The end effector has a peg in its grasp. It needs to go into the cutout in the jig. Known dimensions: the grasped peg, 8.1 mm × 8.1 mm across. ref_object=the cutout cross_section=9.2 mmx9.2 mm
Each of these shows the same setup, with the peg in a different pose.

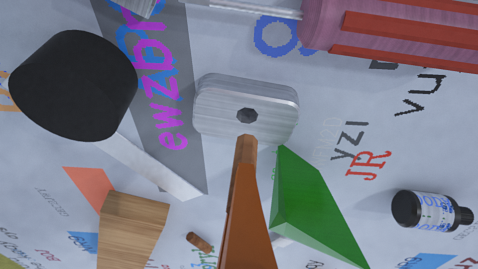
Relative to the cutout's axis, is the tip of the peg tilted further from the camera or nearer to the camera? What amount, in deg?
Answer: further, 4°
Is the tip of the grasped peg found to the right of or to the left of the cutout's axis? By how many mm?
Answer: 0 mm
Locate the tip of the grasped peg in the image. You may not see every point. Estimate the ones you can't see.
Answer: (246, 141)

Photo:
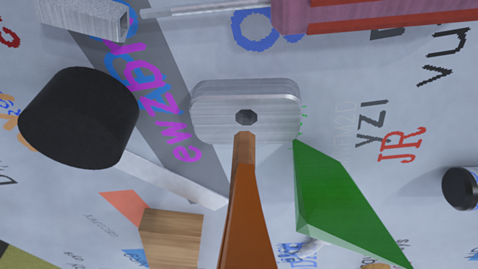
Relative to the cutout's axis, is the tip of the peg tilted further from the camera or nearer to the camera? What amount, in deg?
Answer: further, 1°
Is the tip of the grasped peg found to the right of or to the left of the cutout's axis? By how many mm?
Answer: 0 mm
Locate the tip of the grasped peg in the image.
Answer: (244, 137)

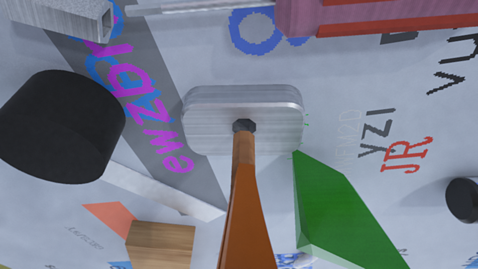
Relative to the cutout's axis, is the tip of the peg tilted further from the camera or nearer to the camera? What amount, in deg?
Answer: 0°
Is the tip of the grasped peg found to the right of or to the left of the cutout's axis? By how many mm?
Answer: 0 mm
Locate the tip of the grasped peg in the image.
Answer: (243, 137)
